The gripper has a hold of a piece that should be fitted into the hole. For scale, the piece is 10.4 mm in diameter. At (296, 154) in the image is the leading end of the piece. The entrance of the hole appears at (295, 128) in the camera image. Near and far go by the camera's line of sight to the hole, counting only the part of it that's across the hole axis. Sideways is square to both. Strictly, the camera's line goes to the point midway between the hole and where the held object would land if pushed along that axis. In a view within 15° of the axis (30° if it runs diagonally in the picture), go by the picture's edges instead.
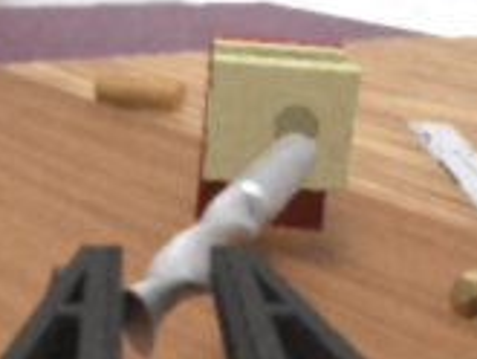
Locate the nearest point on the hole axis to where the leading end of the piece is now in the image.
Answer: (303, 149)
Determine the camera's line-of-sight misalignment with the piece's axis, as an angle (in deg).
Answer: 20 deg
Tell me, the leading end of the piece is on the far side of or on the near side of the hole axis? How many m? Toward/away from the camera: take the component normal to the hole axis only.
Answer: Far side, 0.001 m
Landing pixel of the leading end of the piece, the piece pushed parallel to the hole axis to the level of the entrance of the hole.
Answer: (289, 133)
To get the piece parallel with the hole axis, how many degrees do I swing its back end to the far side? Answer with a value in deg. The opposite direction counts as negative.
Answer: 7
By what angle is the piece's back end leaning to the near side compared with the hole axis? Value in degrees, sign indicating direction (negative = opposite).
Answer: 7
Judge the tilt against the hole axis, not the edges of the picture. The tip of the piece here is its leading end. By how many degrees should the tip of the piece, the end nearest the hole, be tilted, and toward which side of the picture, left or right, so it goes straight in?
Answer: 17° to the left
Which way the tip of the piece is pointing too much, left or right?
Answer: It points too much to the right.
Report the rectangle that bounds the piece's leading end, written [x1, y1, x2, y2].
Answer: [278, 136, 314, 172]
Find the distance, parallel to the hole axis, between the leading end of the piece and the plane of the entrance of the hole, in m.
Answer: Hard to tell from this far: about 0.010 to 0.034 m. A closer look would help.
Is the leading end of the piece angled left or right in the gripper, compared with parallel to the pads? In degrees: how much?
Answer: Right, 24 deg
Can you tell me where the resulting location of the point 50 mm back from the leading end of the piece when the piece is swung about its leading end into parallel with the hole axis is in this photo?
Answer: (323, 234)
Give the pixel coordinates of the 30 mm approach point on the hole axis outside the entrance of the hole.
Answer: (308, 164)
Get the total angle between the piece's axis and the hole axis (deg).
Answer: 19 deg
